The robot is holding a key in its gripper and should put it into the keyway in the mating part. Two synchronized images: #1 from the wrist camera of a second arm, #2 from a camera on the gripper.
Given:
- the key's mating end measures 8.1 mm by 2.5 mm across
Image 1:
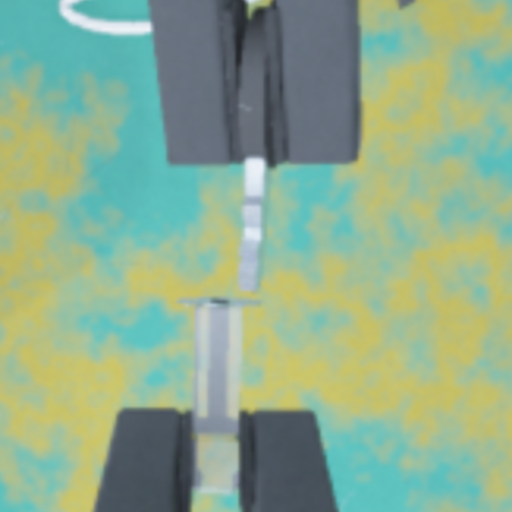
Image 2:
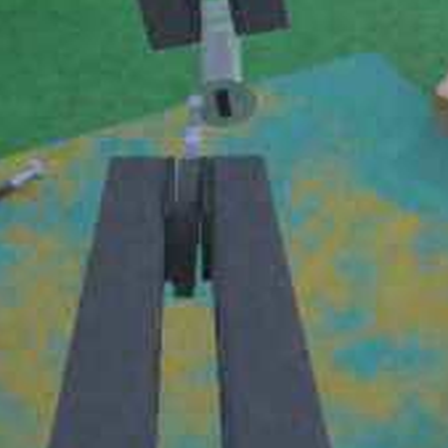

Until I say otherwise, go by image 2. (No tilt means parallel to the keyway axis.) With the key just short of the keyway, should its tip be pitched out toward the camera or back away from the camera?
Back away from the camera

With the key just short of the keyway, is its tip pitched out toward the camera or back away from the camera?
Out toward the camera

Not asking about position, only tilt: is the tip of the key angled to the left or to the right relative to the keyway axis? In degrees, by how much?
3° right

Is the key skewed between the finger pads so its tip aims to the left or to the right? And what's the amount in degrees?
4° right

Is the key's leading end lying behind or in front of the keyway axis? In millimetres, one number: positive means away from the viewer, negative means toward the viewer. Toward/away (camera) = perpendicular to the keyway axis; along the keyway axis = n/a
-4.7

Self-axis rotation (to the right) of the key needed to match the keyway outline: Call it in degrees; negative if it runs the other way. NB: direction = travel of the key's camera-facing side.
-10
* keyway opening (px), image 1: [219, 301]
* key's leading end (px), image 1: [249, 291]
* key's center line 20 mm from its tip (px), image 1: [260, 160]
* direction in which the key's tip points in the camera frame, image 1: [-0.09, 1.00, -0.02]
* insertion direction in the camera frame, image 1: [-0.01, 1.00, 0.09]
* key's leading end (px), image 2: [196, 94]
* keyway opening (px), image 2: [223, 103]
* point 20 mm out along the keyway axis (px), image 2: [225, 176]
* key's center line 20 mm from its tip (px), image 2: [190, 176]
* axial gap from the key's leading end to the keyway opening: 2.2 mm
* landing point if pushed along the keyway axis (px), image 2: [196, 87]
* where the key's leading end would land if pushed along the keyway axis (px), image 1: [249, 305]
